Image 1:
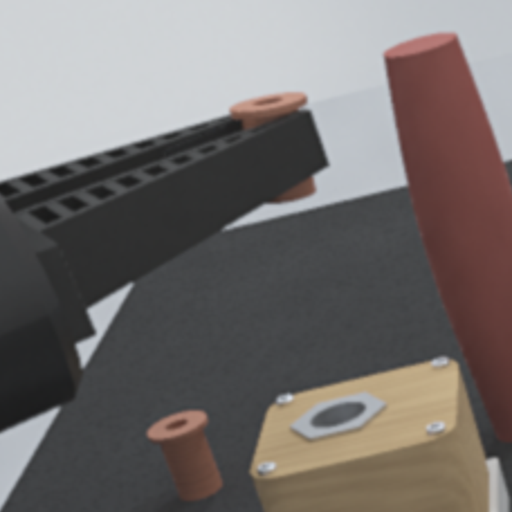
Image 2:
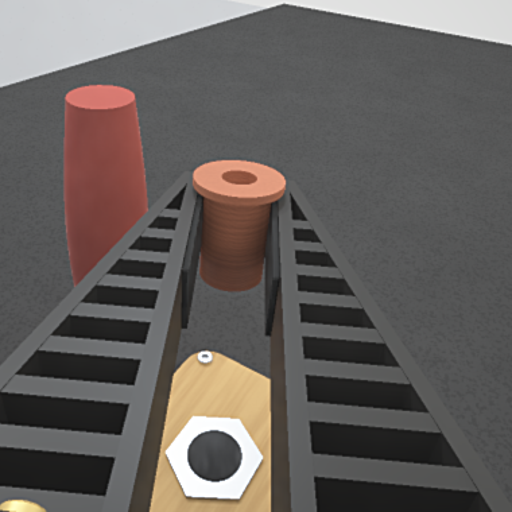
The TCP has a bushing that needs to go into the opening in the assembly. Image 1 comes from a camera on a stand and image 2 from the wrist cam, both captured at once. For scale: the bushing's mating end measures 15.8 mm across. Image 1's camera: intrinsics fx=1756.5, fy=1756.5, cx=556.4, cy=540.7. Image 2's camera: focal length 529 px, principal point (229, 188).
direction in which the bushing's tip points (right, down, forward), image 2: [-0.07, 0.91, 0.41]
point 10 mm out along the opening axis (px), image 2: (216, 433)
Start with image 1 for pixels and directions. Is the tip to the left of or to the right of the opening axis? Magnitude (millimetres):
right, 5.8 mm
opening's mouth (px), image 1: (338, 414)
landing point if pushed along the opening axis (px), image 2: (216, 437)
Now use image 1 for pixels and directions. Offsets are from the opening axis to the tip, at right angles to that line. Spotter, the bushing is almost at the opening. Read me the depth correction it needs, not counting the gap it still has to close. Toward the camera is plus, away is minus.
+1.5 mm
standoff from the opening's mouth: 65.3 mm
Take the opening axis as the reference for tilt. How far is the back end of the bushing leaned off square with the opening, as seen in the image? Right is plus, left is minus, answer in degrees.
5°
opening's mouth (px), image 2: (214, 454)
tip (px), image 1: (288, 196)
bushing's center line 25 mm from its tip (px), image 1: (268, 106)
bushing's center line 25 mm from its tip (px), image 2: (239, 182)
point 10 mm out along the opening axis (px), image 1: (327, 383)
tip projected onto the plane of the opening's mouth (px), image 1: (356, 406)
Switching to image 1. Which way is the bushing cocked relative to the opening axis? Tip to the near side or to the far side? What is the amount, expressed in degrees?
near side, 1°
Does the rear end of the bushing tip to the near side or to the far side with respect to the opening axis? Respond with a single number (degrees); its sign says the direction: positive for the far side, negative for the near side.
1
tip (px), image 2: (230, 273)
